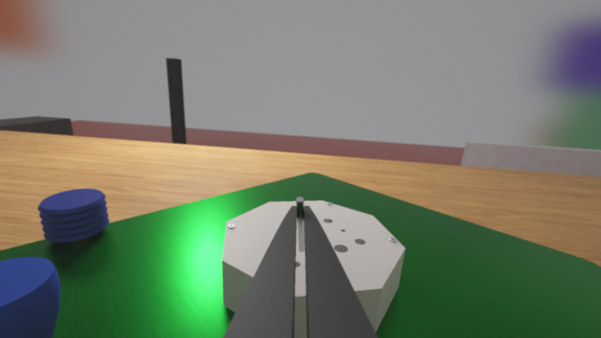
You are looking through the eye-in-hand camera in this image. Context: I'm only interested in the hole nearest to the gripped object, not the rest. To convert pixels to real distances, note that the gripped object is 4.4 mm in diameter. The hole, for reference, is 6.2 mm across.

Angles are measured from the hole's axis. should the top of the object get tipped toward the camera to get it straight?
no
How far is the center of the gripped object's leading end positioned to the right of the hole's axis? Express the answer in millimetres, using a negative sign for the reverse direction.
+3.4
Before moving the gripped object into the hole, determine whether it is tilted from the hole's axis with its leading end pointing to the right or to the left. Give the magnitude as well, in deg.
right, 4.2 deg
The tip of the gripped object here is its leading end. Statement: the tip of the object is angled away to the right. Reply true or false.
true
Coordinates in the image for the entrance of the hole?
(295, 264)
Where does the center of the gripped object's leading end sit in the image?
(301, 249)
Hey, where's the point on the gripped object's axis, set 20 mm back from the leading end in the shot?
(301, 227)
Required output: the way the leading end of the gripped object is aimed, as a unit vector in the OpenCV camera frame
[0.03, 0.83, 0.55]
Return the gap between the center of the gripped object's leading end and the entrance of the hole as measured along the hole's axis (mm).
11.4 mm
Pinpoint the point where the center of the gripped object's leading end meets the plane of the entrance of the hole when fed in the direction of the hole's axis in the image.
(300, 264)
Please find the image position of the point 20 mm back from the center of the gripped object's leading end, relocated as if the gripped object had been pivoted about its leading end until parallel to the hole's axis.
(303, 221)
